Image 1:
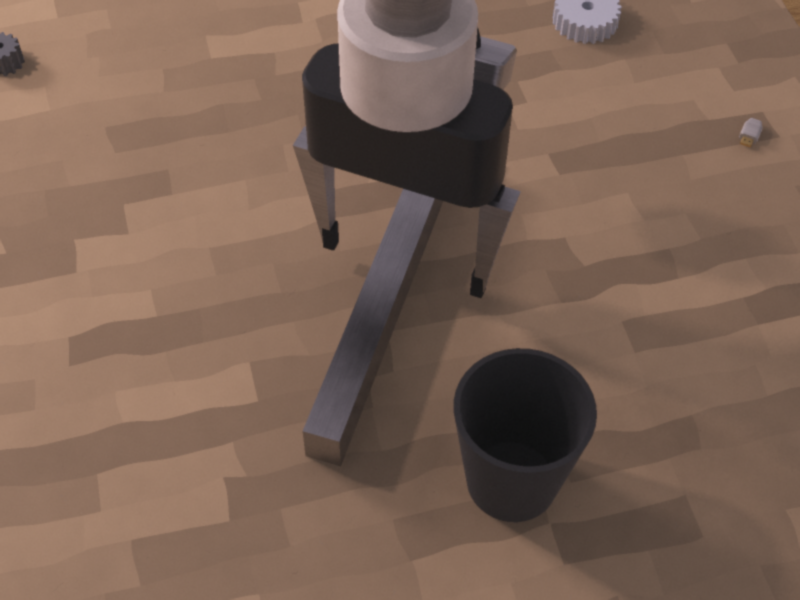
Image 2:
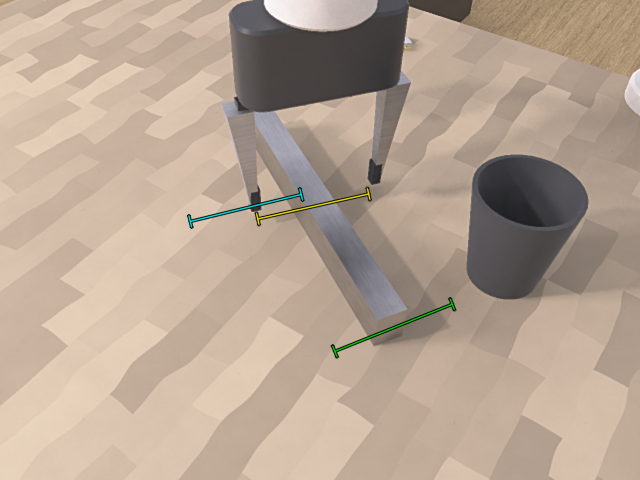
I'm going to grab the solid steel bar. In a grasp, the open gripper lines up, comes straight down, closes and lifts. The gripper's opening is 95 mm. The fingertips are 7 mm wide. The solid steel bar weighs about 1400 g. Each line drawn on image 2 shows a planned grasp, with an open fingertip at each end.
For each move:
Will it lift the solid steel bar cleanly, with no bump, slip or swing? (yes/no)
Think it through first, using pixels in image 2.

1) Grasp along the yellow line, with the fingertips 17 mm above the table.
Open fingertips: [257, 218] and [368, 194]
Way in: clear.
The fingers overlap it by 13 mm from their tips.
Width at the pads: 23 mm
Once gripped, the pads press on it about 5° from head-on.
Weight: about 1400 g
Center of mass: [313, 207], 1 mm horizontally from the middle of where it's gripped
The pads can hold that.
Answer: yes
